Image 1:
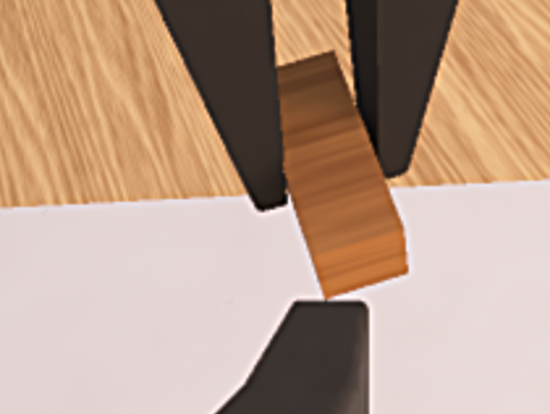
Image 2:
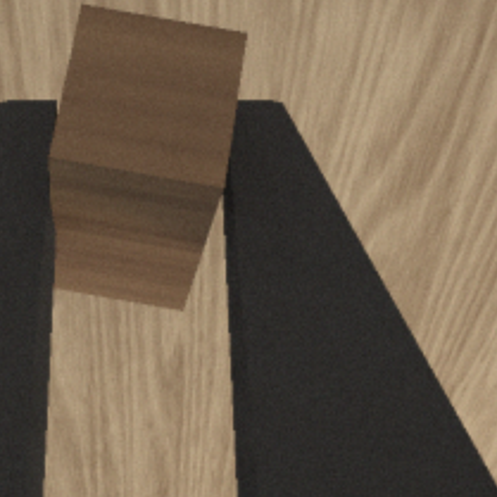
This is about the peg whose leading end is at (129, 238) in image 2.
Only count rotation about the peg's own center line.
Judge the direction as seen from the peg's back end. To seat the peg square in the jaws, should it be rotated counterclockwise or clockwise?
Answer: counterclockwise
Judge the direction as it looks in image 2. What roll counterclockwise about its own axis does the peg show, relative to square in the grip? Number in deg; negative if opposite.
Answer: -9.5
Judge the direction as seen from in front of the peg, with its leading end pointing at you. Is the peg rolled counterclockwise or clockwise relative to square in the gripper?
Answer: counterclockwise
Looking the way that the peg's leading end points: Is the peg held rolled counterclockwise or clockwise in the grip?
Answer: clockwise
